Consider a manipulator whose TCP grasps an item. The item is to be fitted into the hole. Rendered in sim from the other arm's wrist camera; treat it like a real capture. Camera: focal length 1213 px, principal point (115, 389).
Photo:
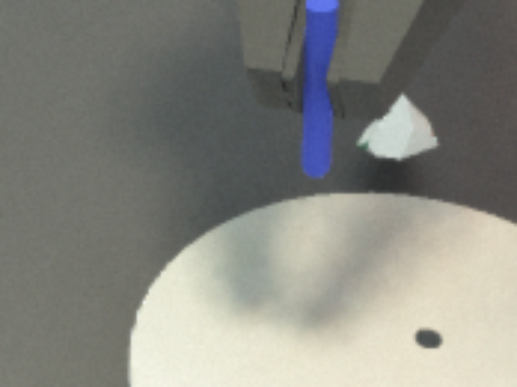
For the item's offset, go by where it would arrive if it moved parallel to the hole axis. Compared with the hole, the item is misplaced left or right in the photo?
Left
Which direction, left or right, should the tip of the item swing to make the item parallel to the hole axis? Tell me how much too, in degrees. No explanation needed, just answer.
left, 6 deg
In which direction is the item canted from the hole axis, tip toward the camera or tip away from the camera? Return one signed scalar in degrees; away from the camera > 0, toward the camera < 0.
-1
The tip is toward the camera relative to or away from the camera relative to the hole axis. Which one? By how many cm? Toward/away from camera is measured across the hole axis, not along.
away, 0.02 cm
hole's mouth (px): (428, 338)
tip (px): (315, 174)
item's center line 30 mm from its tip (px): (321, 7)
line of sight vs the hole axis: 47 deg
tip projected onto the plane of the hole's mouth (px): (292, 309)
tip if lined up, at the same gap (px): (467, 204)
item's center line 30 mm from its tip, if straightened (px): (343, 11)
